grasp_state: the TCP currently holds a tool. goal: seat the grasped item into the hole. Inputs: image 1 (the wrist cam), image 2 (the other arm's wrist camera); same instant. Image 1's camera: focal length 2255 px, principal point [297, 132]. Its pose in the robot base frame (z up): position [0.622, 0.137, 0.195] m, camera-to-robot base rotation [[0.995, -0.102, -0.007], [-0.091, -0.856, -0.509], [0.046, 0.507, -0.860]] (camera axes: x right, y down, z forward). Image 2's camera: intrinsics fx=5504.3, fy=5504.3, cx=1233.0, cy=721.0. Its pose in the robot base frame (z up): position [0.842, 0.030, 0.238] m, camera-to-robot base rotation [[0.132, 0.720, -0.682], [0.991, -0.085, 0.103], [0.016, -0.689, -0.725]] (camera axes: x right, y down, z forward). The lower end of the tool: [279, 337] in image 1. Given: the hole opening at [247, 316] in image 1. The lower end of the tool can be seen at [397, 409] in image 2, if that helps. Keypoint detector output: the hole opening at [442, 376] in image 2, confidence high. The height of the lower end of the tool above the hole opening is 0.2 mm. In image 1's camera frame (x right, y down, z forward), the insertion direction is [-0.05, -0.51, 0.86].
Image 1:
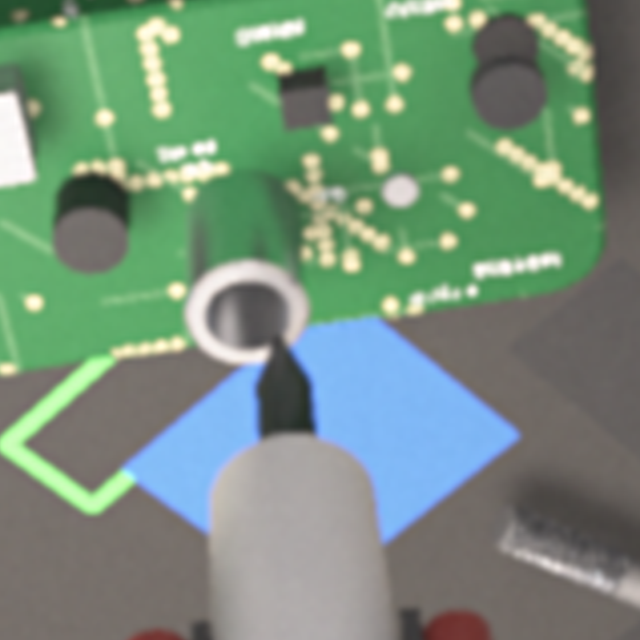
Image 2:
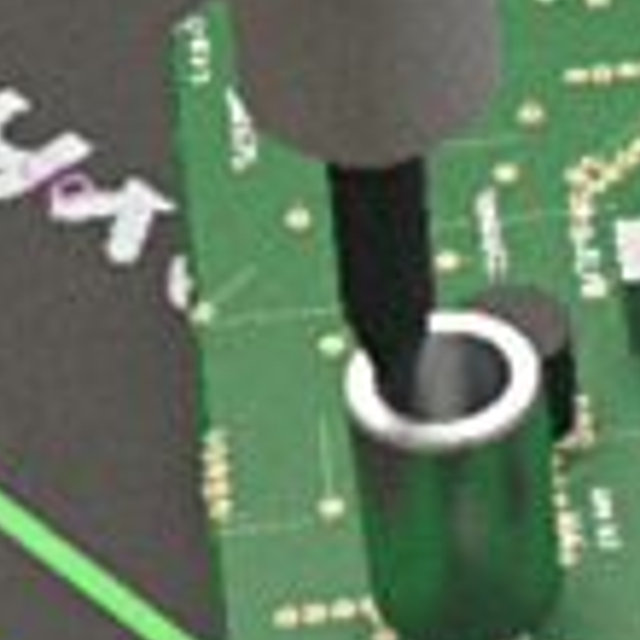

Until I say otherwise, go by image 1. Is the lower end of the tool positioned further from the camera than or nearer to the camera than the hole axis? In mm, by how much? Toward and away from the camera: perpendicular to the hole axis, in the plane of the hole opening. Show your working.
Image 1: tip at [279, 337], hole at [247, 316]
Image 2: tip at [397, 409], hole at [442, 376]
Let g be the gap along the axis, d the offset away from image 1's camera, and s the offset to the right in image 1
s ≈ 2.8 mm
In image 1 it looks 2.0 mm out along the axis: 0.58 g + 0.82 d - 0.01 s = 2.0
In image 2 it looks -2.6 mm across the axis (right is positive): -1.0 d - 0.1 s = -2.6
Solving: g = 0.2 mm, d = 2.3 mm
Answer: 2.3 mm further
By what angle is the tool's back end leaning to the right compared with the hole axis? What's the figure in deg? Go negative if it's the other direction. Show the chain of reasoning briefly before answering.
Tip at [279, 337]
30 mm back along its center line: [296, 551]
If it were straight, that would be at [294, 560]
The difference has a component of 2.8 px to the right
At about 12.72 px/mm, that's 2.8 / 12.72 = 0.2 mm
Its back end leans asin(0.2 / 30) = 0° that way
Answer: 0
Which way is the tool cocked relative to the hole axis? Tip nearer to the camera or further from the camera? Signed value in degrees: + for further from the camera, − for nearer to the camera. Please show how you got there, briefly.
If it were straight, the tool would be seen about 36° from end-on
It's seen about 34° from end-on
Its back end leans 36 - 34 = 2° nearer to the camera, so its tip points further from the camera
Answer: 2
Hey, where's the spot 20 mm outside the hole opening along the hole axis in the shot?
[254, 456]
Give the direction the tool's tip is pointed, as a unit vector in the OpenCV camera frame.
[-0.05, -0.48, 0.87]
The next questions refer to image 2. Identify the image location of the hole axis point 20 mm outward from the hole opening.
[409, 98]
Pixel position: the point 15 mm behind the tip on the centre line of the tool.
[379, 204]
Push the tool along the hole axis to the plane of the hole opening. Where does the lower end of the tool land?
[398, 411]
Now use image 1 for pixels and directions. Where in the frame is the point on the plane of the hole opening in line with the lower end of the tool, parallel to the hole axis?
[279, 336]
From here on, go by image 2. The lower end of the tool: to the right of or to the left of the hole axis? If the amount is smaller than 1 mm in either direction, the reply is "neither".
left
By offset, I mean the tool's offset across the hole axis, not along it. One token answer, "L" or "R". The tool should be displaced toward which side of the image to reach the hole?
R
